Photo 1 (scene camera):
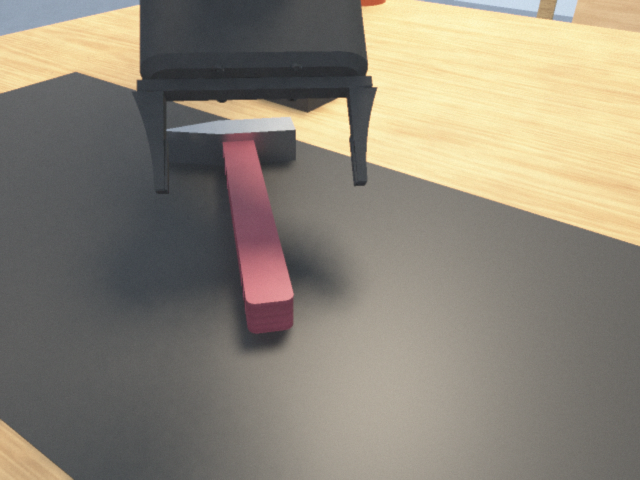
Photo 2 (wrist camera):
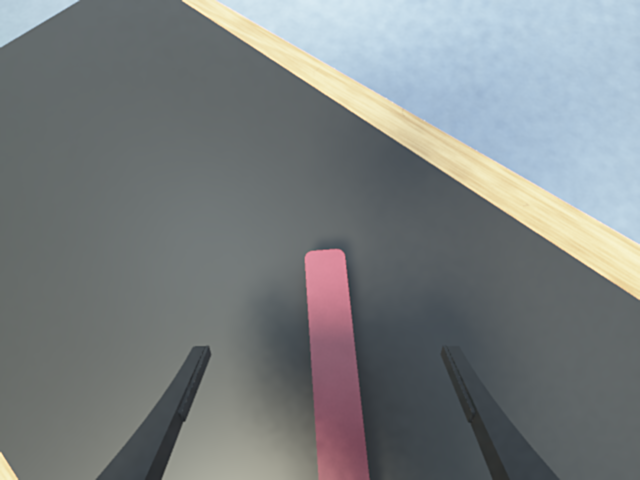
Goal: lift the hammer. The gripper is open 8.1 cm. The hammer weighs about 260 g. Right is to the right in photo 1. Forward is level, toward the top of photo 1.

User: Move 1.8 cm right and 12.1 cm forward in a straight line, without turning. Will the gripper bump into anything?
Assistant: No.
